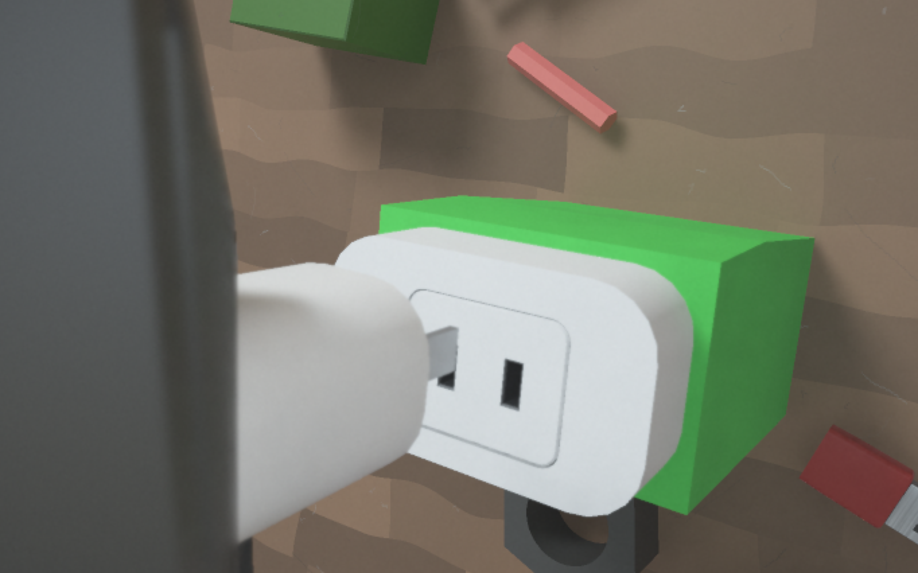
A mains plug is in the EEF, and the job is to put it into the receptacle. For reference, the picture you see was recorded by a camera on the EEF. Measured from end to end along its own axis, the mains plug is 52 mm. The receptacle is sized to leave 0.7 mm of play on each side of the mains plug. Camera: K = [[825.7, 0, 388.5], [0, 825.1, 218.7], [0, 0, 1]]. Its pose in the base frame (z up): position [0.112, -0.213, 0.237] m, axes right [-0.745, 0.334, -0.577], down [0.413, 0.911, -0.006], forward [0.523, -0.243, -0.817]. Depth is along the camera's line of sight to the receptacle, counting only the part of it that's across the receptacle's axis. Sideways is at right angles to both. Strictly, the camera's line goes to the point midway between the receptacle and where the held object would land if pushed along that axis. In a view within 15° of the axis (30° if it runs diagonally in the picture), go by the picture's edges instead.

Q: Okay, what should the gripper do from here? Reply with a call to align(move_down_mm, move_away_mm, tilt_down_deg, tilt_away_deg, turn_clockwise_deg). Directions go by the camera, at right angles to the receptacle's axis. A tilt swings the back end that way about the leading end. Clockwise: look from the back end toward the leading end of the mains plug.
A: align(9.2, 7.4, 1, 0, -1)
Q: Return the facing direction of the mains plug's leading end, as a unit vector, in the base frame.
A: [-0.04, -0.06, -1.00]
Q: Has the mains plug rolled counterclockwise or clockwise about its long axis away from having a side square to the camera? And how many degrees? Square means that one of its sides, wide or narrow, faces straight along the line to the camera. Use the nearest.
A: 29.0° clockwise
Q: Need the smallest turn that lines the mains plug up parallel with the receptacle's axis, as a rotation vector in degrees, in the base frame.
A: [-1, 0, 0]
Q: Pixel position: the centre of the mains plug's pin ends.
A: (416, 336)
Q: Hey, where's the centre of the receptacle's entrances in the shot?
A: (478, 375)
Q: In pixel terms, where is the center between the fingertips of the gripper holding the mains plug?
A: (192, 389)
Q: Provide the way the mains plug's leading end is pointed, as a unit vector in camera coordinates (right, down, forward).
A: [0.58, -0.07, 0.81]
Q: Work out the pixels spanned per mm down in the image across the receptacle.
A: 6.0
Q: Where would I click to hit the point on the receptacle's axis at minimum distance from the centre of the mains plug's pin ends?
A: (404, 410)
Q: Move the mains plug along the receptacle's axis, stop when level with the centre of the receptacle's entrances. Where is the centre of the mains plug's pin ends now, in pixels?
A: (491, 310)
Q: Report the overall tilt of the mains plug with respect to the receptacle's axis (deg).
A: 0.8
